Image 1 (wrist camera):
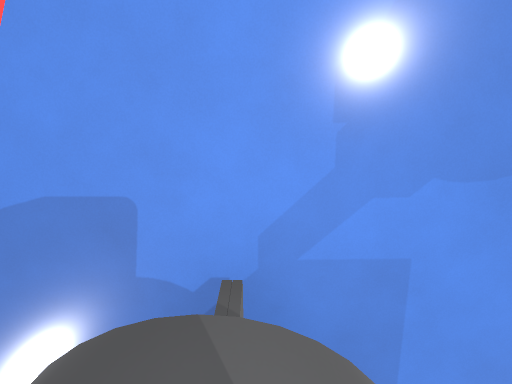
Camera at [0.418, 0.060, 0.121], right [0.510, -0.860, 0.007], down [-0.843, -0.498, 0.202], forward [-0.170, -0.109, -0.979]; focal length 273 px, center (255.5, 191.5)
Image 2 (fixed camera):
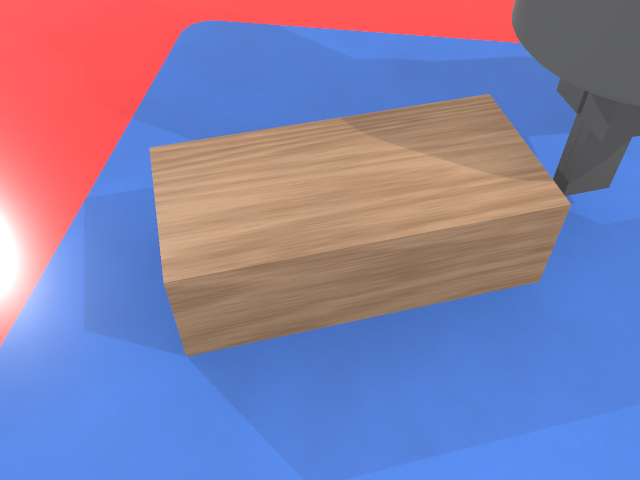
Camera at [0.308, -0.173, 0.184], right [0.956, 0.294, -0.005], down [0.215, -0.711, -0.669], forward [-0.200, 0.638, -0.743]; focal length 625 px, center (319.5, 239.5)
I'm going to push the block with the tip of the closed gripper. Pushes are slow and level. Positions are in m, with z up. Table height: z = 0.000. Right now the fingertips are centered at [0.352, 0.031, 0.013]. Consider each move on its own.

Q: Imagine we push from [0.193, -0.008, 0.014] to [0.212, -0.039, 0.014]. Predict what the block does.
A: It slides, and turns counterclockwise by about 15° (seen from above).

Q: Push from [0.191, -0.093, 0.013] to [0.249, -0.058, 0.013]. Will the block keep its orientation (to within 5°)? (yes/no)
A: no

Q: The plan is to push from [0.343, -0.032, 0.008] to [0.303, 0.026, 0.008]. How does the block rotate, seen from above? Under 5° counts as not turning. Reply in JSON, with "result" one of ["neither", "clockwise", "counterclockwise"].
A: {"result": "counterclockwise"}

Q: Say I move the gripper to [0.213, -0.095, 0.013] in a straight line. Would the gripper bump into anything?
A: Yes.

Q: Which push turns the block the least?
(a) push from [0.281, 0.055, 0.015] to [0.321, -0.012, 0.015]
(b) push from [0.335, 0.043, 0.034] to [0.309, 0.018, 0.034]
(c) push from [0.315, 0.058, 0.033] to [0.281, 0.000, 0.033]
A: (b)

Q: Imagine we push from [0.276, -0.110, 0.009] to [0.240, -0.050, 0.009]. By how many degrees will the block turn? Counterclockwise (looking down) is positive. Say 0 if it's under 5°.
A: -20

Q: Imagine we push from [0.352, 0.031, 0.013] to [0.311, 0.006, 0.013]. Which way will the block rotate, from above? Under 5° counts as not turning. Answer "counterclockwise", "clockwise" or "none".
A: none

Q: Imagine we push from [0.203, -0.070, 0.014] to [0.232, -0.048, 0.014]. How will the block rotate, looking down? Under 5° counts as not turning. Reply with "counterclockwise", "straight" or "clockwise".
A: straight

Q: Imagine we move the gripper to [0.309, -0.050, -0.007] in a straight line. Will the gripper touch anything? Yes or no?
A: Yes

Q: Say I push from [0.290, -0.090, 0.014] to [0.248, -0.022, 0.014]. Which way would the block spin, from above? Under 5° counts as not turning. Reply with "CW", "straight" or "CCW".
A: CW

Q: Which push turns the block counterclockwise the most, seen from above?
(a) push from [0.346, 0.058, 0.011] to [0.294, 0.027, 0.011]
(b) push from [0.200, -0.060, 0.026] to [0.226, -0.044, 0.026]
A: (a)
